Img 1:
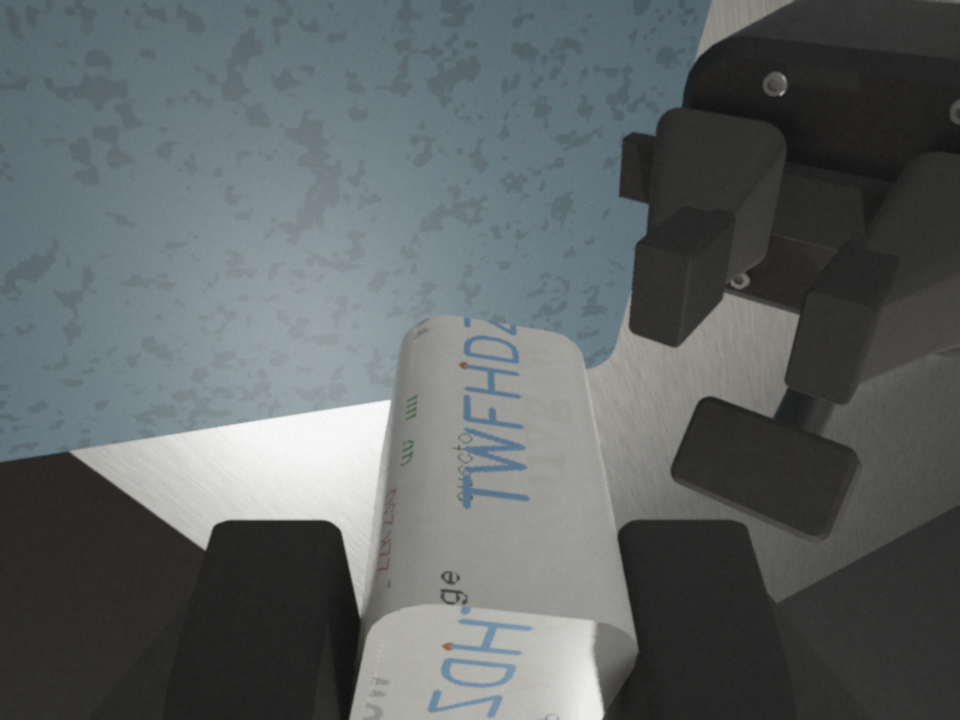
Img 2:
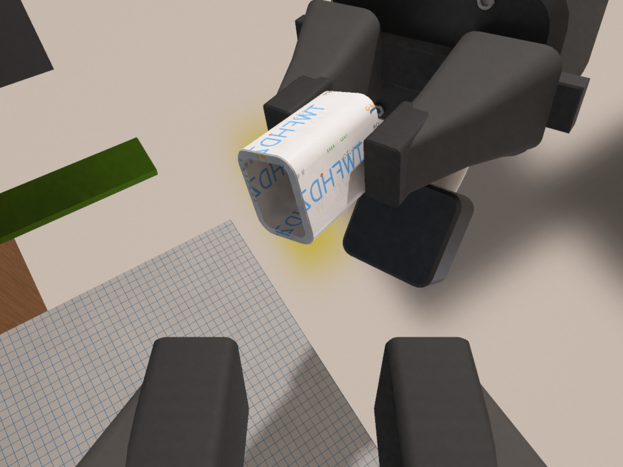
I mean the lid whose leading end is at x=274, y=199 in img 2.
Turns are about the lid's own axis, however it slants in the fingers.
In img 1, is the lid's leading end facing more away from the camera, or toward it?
away

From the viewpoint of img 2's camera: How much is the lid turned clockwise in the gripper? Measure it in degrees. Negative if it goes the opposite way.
-12
